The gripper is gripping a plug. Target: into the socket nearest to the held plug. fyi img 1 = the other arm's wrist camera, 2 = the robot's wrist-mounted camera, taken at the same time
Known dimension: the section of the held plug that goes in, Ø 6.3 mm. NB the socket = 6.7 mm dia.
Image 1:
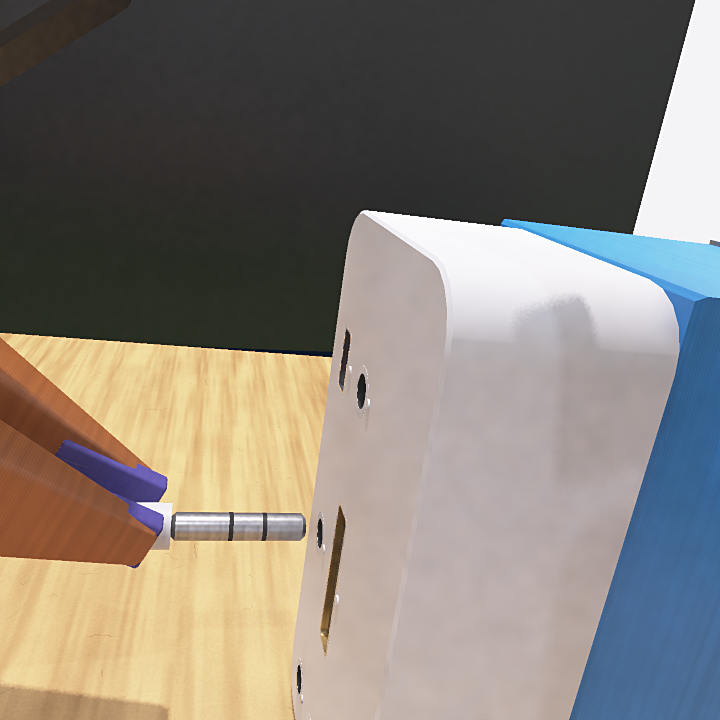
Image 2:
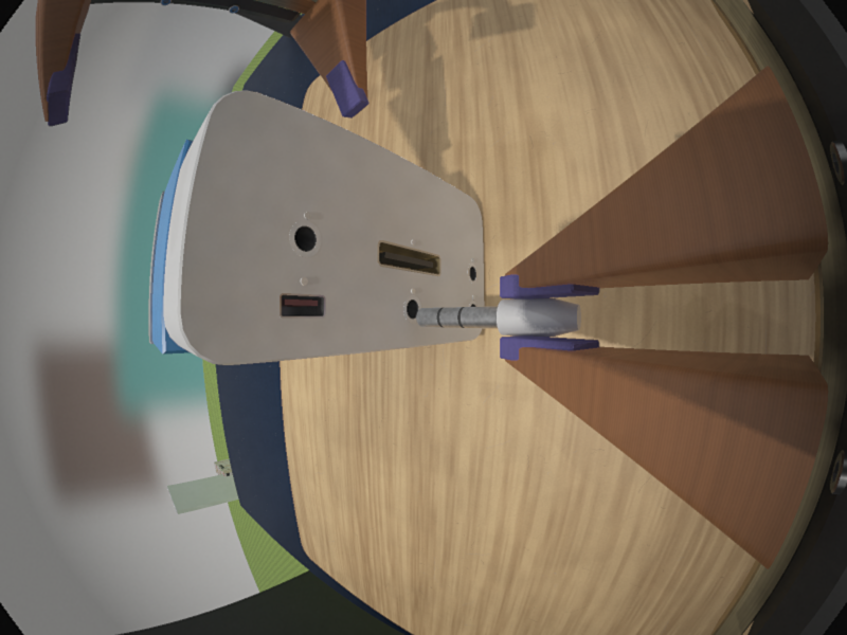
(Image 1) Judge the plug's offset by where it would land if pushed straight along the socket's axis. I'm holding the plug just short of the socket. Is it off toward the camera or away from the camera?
It's off away from the camera.
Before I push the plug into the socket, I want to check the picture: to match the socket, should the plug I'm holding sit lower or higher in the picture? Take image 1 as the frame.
lower
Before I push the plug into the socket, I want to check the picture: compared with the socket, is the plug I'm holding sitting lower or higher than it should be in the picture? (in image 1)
higher
